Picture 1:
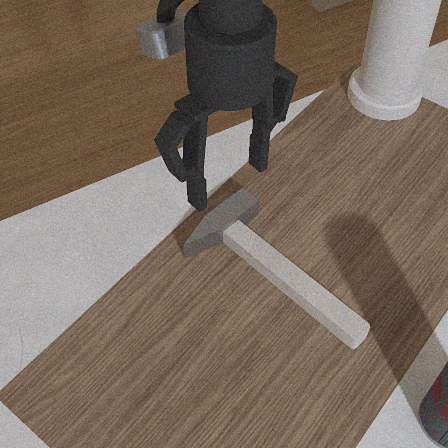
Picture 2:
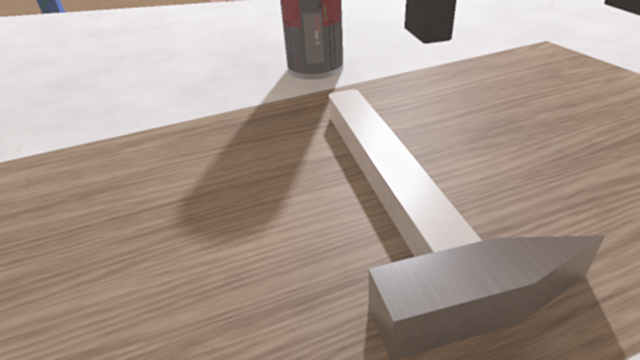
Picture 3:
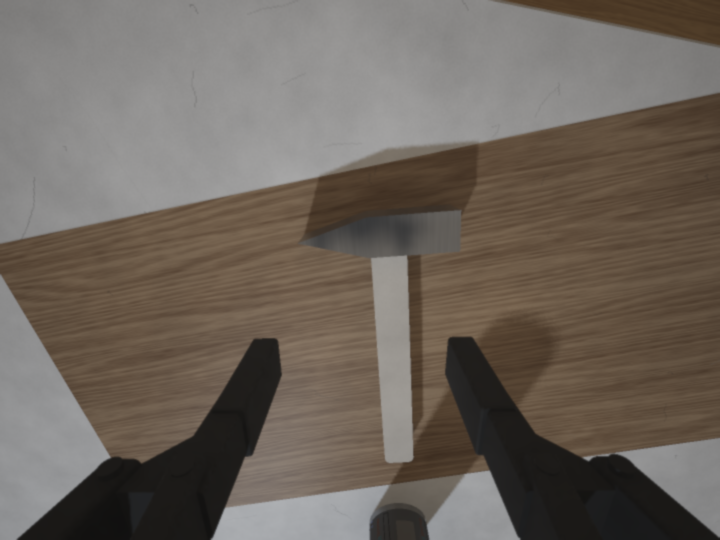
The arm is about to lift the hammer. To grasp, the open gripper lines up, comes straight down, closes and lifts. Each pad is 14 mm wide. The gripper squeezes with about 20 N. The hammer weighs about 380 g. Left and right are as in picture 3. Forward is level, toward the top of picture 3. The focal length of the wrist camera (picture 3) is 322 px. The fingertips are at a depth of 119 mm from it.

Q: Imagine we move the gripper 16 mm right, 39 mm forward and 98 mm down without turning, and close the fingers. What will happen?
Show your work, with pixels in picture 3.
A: Open fingertips: [339, 209] and [438, 208]
Their height above the table: 7 mm
Way in: a finger hits the hammer at [445, 226].
Answer: A finger hits the hammer on the way in.

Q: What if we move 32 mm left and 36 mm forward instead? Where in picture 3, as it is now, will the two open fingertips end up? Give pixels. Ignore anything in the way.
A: [175, 263] and [358, 261]

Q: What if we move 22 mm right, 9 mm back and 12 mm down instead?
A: [341, 359] and [489, 358]

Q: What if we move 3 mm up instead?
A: [278, 363] and [448, 361]
